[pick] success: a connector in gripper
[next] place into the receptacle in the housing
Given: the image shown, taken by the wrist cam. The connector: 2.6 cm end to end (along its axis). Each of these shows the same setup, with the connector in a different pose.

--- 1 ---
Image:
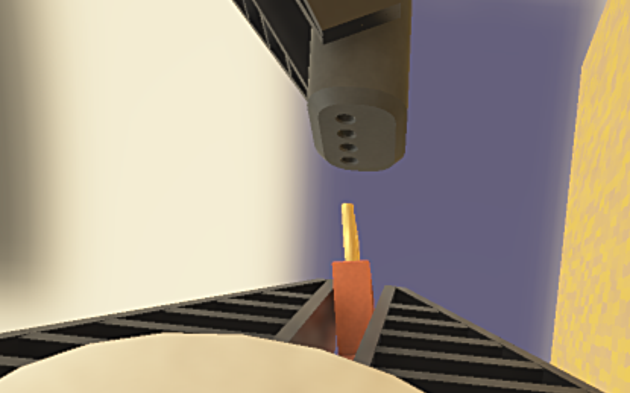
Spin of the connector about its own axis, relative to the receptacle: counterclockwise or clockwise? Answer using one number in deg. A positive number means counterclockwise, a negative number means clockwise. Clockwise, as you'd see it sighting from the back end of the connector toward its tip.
+1
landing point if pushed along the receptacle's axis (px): [353, 165]
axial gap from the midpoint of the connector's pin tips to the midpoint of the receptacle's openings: 10.5 mm

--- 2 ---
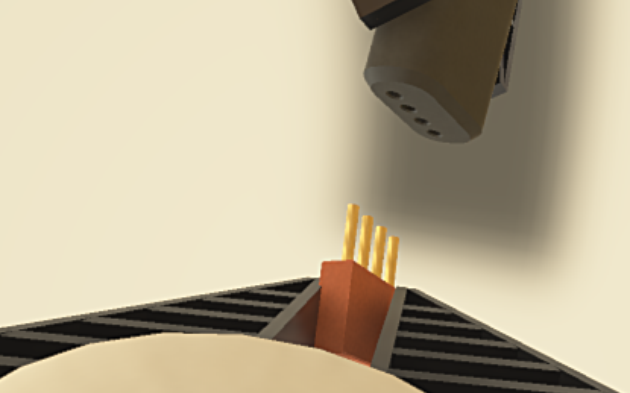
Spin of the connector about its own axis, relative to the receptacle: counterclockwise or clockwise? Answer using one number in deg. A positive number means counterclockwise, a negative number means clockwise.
-4
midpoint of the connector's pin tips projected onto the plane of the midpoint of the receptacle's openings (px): [407, 102]
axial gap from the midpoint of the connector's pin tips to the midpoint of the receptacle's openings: 22.8 mm

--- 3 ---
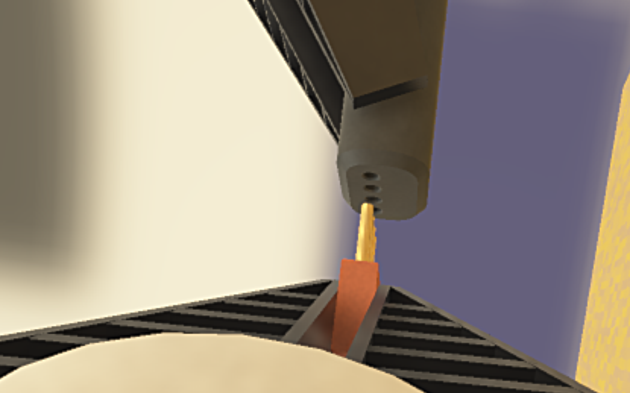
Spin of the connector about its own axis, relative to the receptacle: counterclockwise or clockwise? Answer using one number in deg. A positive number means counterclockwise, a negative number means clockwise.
0
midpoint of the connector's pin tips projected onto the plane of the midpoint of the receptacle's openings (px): [372, 194]
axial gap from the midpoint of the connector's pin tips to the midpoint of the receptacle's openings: 5.3 mm

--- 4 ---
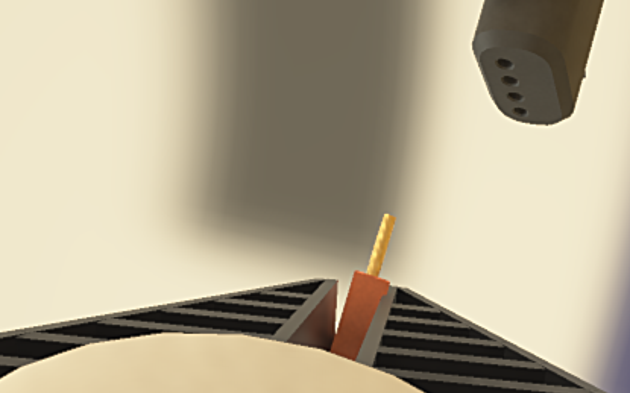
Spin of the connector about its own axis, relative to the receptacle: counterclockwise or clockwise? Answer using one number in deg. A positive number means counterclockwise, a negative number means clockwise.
-26
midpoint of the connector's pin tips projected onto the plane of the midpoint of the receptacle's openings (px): [430, 76]
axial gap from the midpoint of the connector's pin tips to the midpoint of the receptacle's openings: 28.4 mm

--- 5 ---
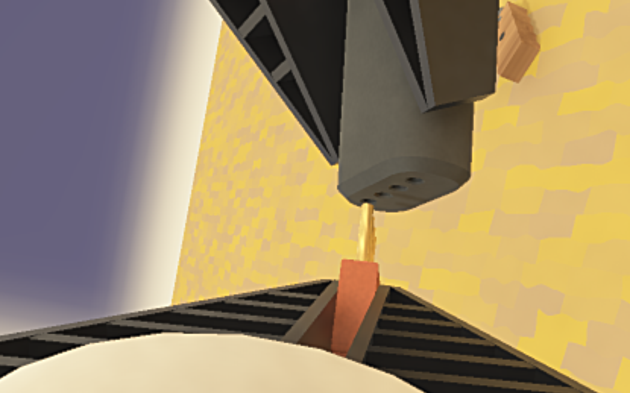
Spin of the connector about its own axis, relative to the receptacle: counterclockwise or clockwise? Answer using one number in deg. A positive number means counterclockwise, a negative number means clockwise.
+32
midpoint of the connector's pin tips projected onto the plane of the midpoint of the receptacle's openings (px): [370, 201]
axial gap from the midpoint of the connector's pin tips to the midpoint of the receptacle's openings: 3.9 mm

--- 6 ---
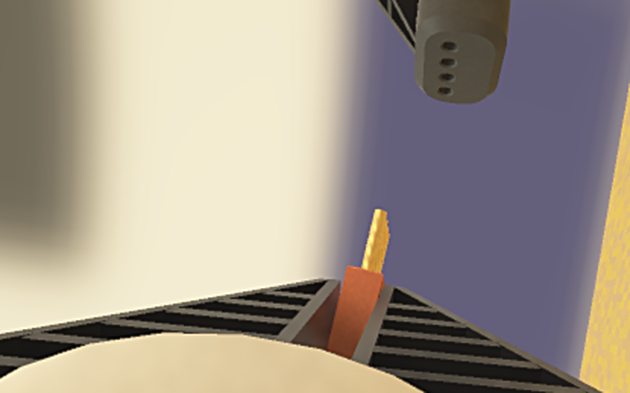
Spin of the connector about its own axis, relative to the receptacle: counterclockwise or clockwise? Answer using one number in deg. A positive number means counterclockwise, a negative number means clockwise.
0
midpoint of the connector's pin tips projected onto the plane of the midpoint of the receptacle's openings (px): [400, 63]
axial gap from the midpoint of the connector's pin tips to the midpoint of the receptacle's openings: 30.2 mm

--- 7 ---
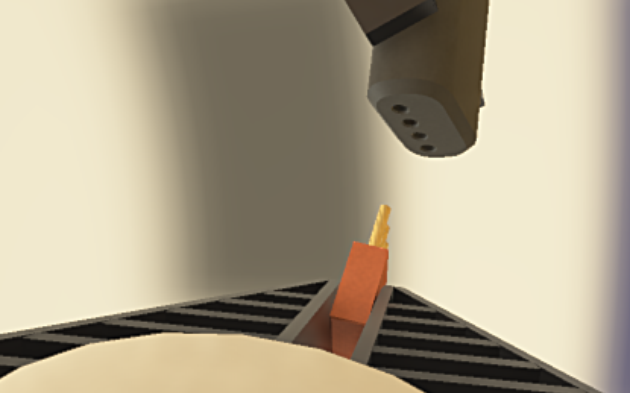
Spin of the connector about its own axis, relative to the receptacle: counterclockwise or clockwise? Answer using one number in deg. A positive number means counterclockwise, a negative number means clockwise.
-21
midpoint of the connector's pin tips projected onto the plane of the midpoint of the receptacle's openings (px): [395, 131]
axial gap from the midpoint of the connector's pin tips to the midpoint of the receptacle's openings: 20.6 mm

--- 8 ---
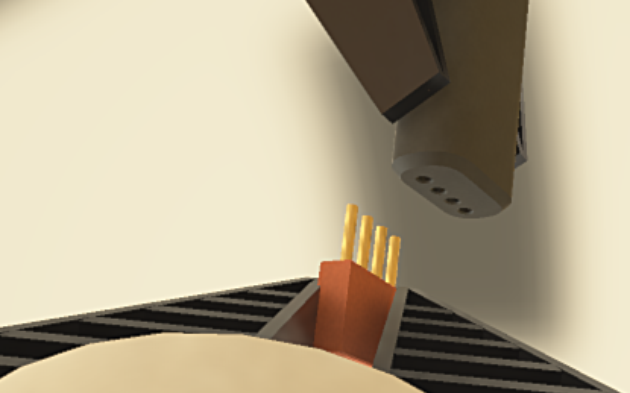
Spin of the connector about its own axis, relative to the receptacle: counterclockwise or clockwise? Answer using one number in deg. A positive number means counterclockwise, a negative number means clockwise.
-6
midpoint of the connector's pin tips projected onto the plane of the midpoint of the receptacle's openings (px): [380, 172]
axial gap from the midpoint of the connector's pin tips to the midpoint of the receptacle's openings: 9.6 mm
